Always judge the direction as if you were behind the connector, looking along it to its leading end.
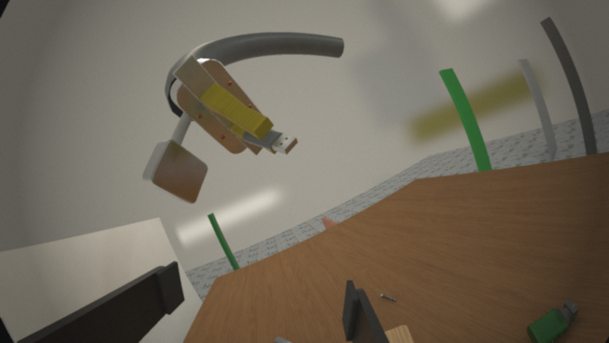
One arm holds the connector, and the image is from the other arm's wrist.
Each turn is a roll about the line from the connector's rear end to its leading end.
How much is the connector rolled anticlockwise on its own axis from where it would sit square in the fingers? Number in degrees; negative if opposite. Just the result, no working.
14
